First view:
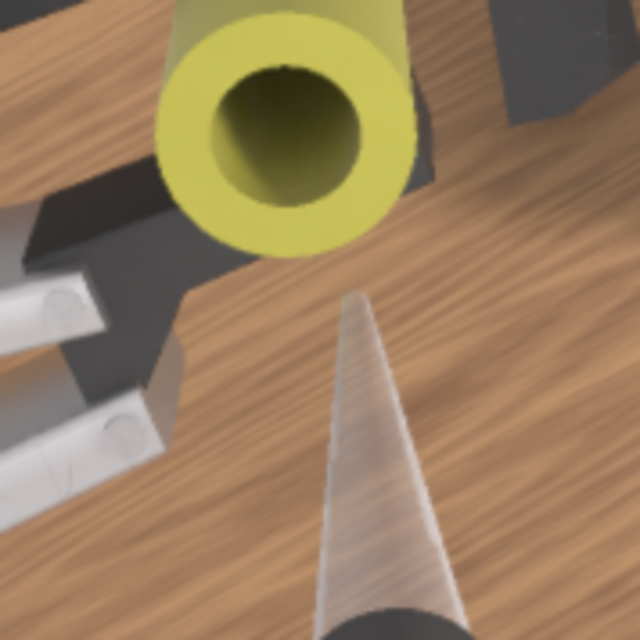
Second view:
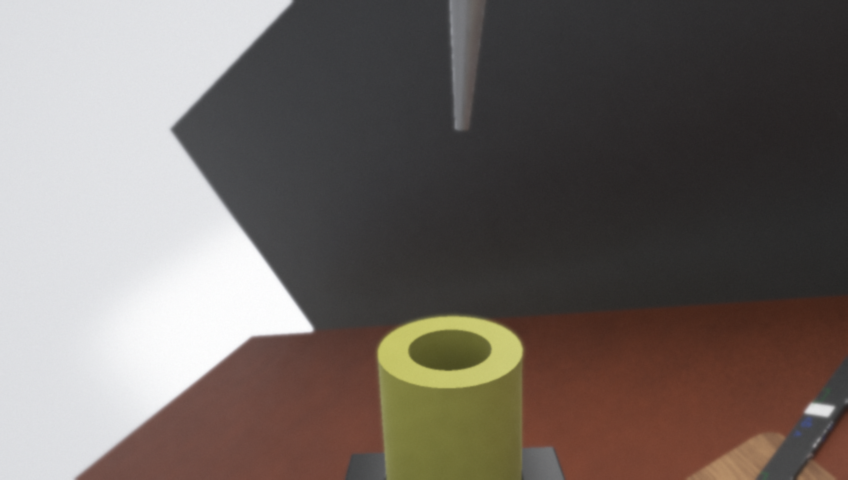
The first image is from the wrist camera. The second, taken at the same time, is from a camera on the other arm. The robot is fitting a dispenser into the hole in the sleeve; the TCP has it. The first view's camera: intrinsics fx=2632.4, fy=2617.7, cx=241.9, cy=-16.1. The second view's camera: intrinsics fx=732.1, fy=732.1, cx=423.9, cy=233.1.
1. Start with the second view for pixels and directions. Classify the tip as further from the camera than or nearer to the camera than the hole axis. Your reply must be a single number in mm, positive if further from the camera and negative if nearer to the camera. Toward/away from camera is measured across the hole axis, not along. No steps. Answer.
4.8
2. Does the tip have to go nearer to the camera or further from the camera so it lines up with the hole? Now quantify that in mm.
nearer, 4.8 mm
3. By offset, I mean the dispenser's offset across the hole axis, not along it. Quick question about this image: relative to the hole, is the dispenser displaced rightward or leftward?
It's displaced rightward.
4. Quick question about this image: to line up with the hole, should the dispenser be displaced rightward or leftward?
It should be displaced leftward.
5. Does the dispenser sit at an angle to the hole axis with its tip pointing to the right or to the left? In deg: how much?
left, 4°
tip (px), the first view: x=355, y=302
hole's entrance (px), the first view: x=285, y=136
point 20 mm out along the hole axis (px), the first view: x=283, y=222
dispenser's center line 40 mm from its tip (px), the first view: x=387, y=602
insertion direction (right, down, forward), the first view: [0.03, -0.29, 0.96]
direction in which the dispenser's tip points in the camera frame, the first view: [-0.01, -0.34, 0.94]
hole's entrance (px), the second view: x=449, y=349
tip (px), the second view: x=461, y=129
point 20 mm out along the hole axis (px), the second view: x=445, y=229
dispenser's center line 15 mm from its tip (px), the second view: x=466, y=23
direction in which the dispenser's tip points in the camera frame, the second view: [-0.03, 0.94, 0.34]
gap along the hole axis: 33.9 mm
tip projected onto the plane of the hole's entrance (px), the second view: x=466, y=334
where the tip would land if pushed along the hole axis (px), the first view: x=349, y=146
